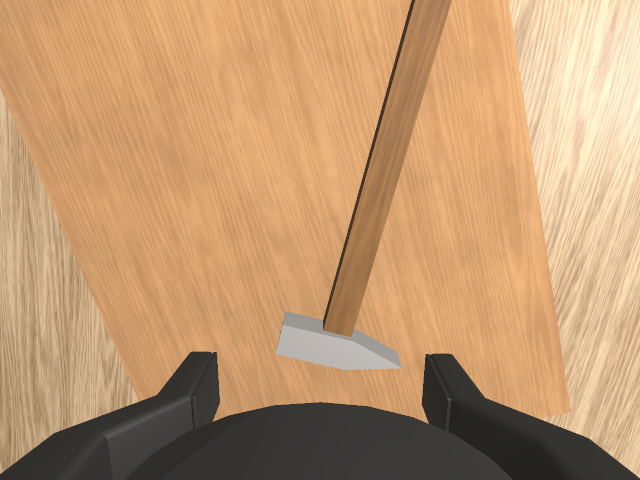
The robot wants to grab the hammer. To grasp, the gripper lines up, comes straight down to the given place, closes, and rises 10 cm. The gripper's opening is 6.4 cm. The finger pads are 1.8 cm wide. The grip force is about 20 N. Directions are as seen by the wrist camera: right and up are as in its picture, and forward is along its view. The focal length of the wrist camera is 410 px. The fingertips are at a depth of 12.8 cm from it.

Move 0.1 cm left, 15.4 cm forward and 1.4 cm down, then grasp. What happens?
It's held firmly, and lifts cleanly.

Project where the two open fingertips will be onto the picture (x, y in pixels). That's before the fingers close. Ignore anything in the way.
(271, 323) and (365, 324)

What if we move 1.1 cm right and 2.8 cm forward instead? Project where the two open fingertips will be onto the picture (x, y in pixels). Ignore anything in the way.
(265, 353) and (433, 354)

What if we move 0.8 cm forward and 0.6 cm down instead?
(224, 387) and (417, 389)
